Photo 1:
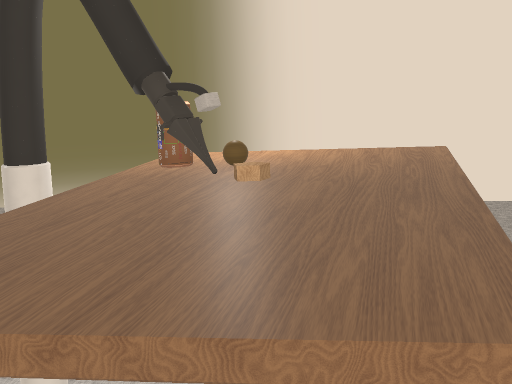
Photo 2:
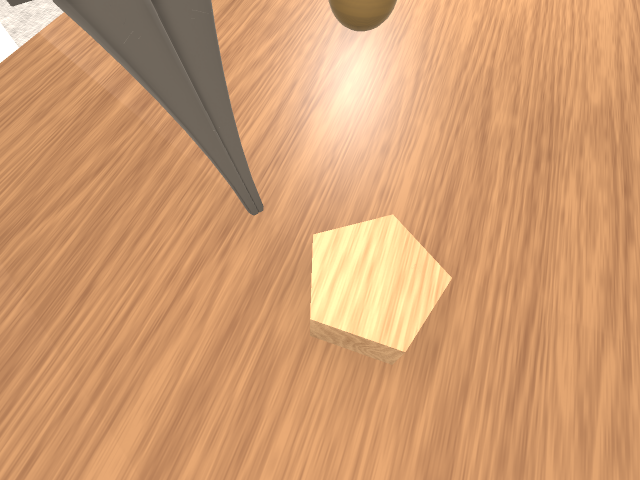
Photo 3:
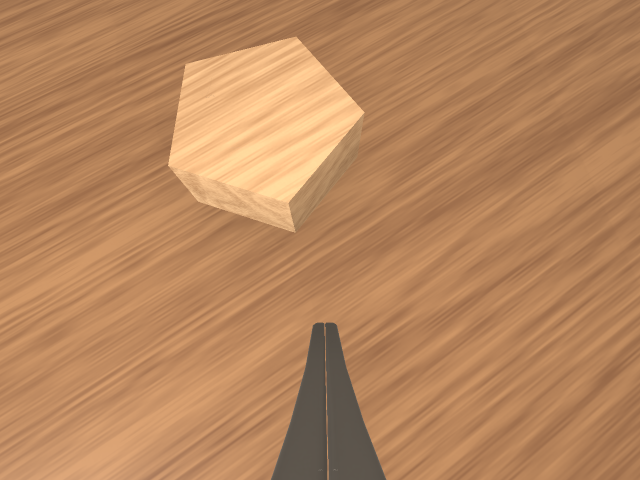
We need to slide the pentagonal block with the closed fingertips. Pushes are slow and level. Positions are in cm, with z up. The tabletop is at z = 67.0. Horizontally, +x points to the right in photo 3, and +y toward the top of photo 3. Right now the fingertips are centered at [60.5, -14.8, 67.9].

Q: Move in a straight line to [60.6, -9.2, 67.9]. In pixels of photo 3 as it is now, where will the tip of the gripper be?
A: [328, 159]

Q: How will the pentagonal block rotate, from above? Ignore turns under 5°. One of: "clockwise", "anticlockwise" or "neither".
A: anticlockwise
